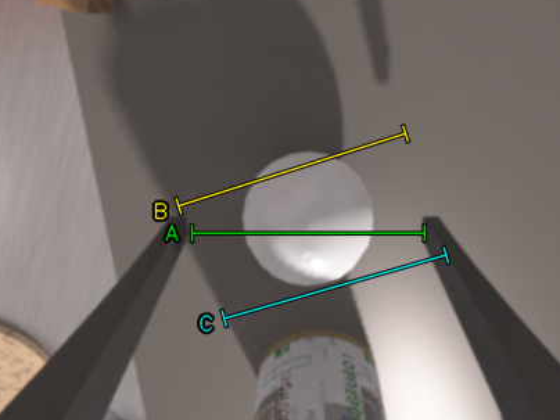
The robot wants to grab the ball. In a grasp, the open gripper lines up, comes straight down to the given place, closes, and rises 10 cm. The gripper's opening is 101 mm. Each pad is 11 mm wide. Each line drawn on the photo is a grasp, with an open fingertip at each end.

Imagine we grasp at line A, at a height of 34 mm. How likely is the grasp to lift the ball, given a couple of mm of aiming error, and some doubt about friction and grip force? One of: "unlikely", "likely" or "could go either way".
likely
